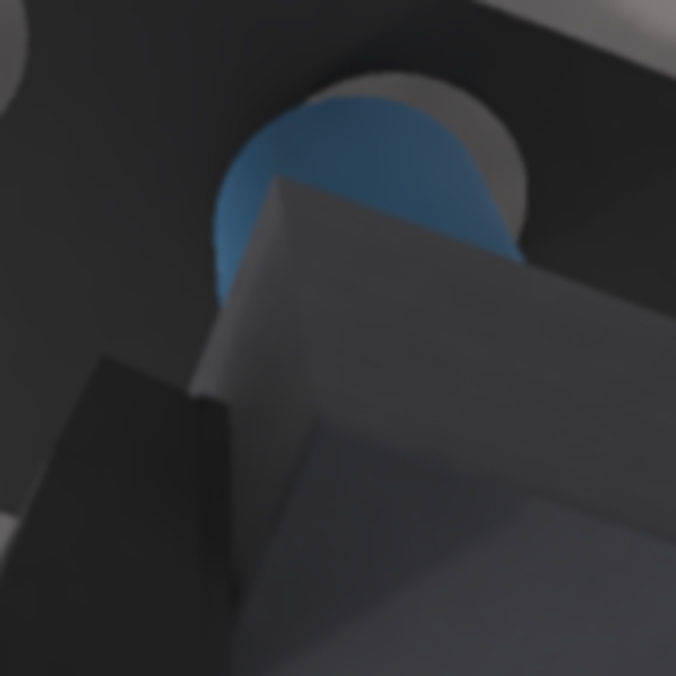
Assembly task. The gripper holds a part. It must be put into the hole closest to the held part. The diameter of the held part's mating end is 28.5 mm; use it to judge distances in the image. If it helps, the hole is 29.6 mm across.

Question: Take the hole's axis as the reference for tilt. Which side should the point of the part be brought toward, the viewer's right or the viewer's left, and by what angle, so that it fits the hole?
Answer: The viewer's right, 2°

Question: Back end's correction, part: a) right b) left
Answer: b

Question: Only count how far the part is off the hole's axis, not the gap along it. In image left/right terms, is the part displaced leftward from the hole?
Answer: Yes

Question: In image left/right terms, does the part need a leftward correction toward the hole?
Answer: No
